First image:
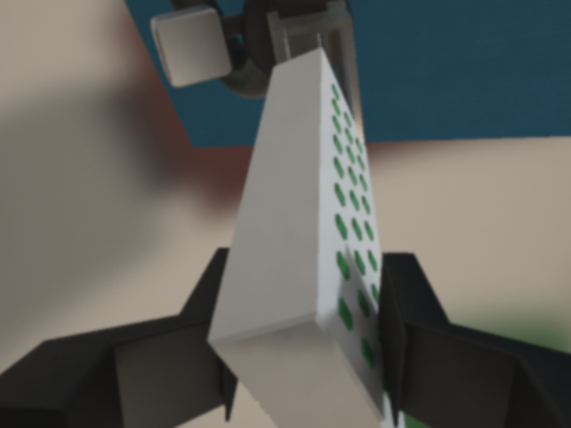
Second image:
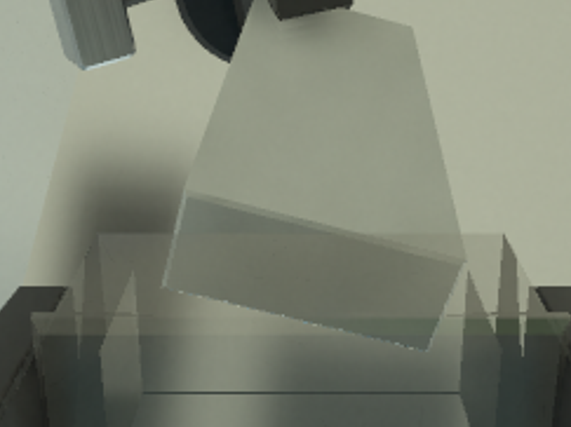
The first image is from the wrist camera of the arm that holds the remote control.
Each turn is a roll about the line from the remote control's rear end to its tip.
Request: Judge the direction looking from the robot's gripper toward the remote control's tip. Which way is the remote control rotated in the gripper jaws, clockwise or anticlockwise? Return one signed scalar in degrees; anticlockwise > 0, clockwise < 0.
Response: +24
